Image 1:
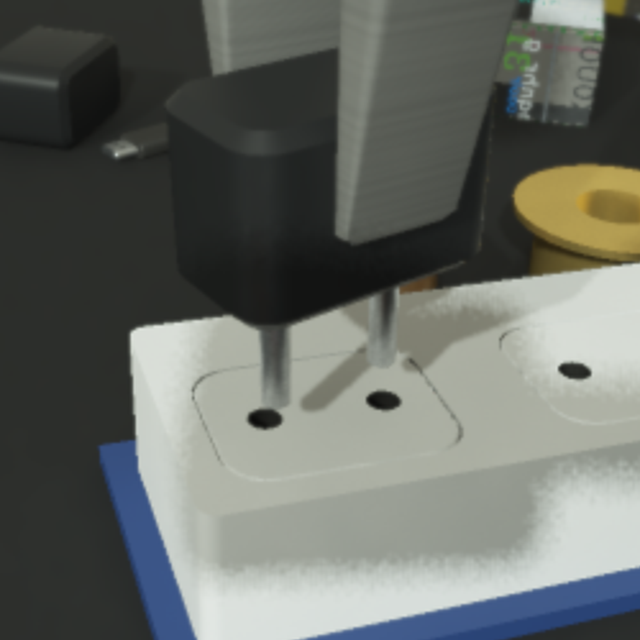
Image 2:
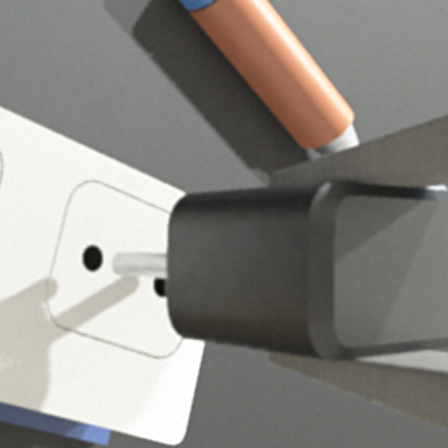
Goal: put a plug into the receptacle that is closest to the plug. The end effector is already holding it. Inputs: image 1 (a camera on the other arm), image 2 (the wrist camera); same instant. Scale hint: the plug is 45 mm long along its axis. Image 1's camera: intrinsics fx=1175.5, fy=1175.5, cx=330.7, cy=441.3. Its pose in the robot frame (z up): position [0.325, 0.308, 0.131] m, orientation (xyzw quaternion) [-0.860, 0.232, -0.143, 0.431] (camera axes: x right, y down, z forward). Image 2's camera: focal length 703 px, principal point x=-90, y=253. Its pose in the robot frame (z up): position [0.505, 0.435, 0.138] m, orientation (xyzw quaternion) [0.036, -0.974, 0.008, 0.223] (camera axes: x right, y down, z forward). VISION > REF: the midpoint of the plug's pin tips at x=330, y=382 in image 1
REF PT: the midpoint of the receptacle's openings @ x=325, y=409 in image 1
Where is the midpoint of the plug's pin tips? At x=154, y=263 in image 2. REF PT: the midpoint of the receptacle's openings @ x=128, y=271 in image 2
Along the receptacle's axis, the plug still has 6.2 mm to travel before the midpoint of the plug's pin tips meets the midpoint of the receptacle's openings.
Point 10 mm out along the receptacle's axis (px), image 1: x=328, y=353
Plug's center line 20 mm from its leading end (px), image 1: x=331, y=260
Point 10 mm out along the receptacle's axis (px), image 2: x=166, y=273
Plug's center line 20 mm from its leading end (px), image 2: x=247, y=265
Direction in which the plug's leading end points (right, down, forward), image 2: [-0.47, -0.01, 0.88]
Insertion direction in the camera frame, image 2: [-0.44, 0.00, 0.90]
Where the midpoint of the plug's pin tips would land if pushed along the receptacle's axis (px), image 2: x=131, y=262
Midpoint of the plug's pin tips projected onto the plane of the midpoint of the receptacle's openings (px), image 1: x=328, y=416
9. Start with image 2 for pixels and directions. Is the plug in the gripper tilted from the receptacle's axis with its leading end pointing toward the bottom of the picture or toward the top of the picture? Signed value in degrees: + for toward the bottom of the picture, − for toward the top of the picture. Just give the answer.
0
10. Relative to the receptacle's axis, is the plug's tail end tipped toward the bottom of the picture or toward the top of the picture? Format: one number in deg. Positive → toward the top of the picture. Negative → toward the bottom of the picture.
0
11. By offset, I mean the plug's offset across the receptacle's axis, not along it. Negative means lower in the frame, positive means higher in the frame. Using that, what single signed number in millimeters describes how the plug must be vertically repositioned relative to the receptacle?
-1.8 mm
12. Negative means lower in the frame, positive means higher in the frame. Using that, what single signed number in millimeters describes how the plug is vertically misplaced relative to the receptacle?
+1.8 mm
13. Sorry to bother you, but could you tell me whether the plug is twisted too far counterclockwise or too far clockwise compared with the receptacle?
Counterclockwise
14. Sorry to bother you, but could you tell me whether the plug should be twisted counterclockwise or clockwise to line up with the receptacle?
Clockwise
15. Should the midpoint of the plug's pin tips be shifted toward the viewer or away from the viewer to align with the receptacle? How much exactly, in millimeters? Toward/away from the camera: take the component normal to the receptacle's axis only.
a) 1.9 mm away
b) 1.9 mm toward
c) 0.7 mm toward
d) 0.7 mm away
c
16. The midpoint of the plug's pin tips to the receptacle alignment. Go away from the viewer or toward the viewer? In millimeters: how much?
Toward, 0.7 mm
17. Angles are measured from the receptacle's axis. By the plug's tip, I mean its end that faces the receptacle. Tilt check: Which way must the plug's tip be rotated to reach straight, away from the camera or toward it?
The tip must be rotated 2° away from the camera.
